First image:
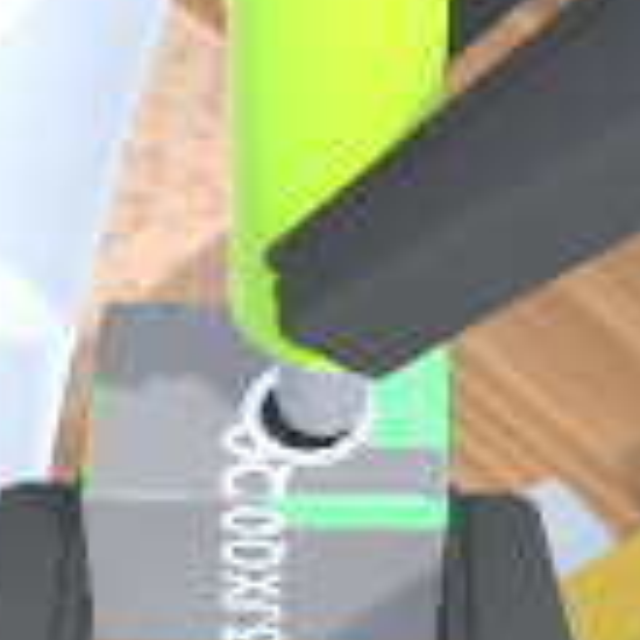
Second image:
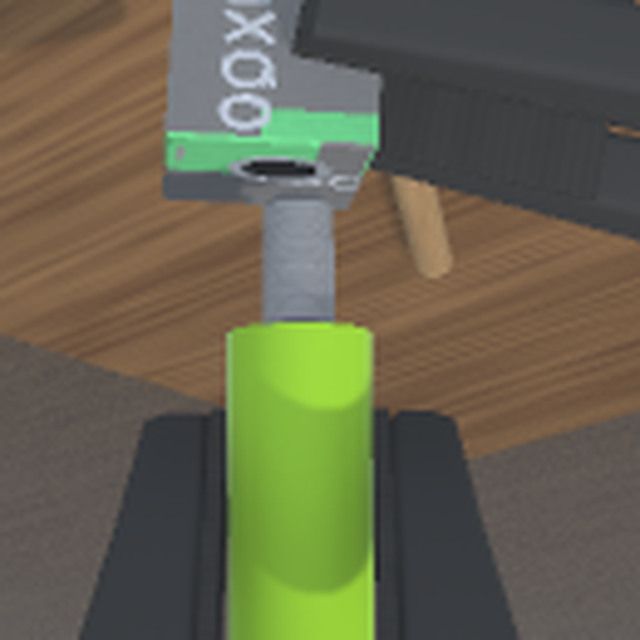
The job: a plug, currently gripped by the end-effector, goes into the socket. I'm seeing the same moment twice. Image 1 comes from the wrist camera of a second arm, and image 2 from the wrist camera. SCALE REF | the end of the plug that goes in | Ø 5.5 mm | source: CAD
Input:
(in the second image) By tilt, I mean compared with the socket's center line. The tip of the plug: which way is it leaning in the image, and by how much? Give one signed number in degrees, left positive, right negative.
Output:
3°
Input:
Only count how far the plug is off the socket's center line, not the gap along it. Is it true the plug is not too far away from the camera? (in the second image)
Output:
Yes
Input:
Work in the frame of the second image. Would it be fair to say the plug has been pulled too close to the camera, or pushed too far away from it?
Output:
pulled
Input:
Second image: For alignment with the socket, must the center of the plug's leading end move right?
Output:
No
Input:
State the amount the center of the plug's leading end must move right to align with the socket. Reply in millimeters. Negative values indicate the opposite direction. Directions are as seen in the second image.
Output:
-1.6
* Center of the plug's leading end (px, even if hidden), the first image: (322, 407)
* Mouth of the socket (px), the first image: (308, 412)
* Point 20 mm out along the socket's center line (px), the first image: (313, 185)
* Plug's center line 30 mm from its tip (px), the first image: (334, 57)
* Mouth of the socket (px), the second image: (279, 169)
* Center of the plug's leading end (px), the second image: (298, 197)
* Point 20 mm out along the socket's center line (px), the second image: (268, 418)
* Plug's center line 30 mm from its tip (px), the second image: (301, 577)
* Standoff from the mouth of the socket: 2.4 mm
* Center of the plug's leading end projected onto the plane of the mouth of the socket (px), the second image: (299, 168)
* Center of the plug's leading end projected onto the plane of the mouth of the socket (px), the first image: (321, 432)
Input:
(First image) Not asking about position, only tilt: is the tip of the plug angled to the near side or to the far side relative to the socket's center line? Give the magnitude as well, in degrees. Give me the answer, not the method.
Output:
Far side, 3°
